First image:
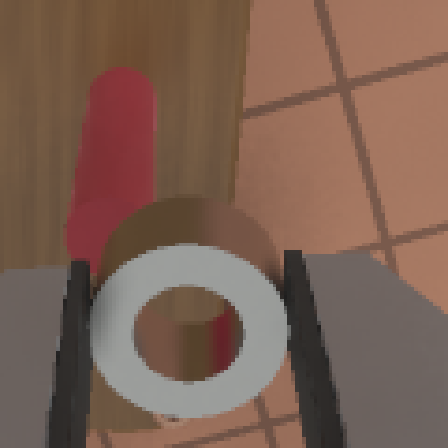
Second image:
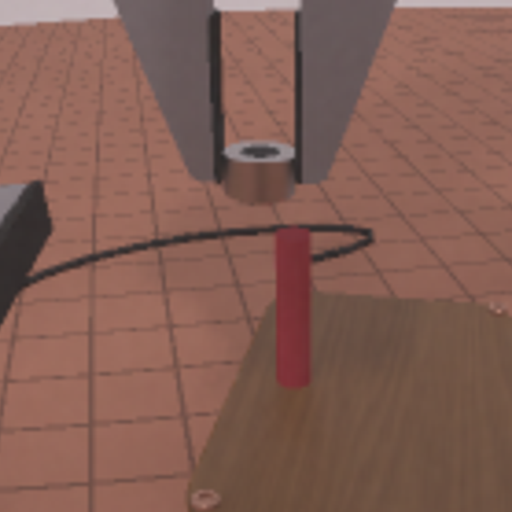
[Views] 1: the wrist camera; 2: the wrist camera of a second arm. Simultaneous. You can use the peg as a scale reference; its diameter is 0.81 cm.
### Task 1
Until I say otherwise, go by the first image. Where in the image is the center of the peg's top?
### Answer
[109, 237]
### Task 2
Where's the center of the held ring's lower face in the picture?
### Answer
[189, 279]
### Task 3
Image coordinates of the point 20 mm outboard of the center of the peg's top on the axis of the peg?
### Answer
[98, 350]
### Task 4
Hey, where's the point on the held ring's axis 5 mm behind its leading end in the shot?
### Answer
[188, 308]
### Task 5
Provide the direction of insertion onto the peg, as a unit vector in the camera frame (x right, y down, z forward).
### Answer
[0.05, -0.50, 0.86]
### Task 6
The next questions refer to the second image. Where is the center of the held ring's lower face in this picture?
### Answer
[259, 192]
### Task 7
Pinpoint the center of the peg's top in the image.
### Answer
[293, 234]
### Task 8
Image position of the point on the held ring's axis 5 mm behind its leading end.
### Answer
[260, 169]
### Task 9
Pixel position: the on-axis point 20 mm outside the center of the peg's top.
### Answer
[293, 146]
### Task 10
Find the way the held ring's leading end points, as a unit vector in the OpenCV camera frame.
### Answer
[-0.03, 0.93, 0.37]
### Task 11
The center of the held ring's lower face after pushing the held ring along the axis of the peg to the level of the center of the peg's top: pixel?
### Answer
[260, 234]
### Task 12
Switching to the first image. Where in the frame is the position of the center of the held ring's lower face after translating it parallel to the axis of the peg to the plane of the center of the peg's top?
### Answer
[187, 228]
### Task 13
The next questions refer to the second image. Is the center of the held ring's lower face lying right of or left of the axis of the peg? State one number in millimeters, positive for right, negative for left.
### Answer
-7
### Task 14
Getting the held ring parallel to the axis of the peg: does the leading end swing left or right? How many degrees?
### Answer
right, 2°
